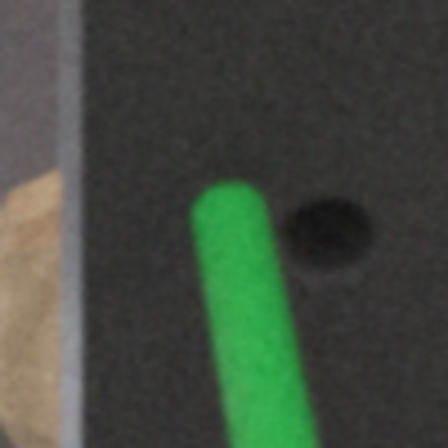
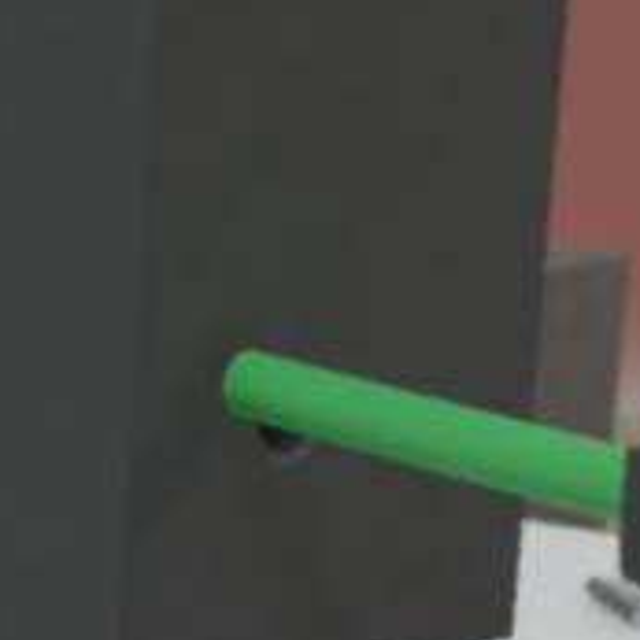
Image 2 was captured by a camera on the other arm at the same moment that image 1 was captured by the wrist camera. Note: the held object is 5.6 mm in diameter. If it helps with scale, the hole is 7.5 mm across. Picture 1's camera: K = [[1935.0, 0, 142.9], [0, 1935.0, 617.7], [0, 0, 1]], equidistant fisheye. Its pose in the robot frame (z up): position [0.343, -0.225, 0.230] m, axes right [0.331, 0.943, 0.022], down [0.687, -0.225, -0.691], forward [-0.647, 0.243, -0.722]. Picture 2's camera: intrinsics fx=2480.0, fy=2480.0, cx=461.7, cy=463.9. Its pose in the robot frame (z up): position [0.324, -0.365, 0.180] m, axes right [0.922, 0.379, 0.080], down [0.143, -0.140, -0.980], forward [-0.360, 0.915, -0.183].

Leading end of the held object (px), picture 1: x=229, y=214
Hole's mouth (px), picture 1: x=327, y=240
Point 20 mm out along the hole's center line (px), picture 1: x=354, y=402
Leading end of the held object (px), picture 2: x=245, y=383
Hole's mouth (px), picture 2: x=292, y=415
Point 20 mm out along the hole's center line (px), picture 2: x=462, y=454
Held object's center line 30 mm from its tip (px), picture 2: x=527, y=460
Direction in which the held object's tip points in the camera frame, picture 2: [-0.79, -0.22, 0.57]
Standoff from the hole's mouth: 0.19 cm
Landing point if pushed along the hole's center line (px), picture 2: x=230, y=379
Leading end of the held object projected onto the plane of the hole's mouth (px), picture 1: x=228, y=200
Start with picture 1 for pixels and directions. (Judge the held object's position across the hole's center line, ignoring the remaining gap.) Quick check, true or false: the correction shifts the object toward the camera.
False
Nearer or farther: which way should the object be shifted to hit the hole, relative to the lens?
Farther
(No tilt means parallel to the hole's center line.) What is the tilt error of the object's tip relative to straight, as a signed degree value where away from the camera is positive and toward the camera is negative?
-3°
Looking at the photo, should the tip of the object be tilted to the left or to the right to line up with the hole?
To the right.
